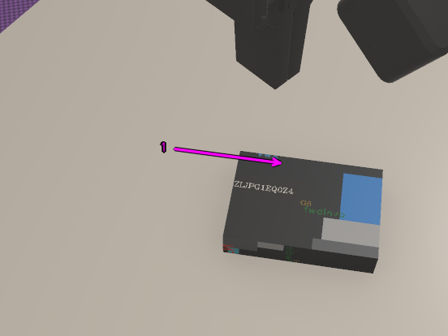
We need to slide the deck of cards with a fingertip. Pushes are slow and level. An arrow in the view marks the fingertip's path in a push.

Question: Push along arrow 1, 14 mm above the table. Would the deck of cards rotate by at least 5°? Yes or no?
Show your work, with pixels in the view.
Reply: The push goes from (175, 149) to (279, 162).
In the view, it goes mostly right.
The center of mass is at (304, 210). Projected to the push's height, it's at (305, 205).
The push's line passes above the center of mass.
Pushing right, above the center of mass, turns it clockwise.
Answer: Yes
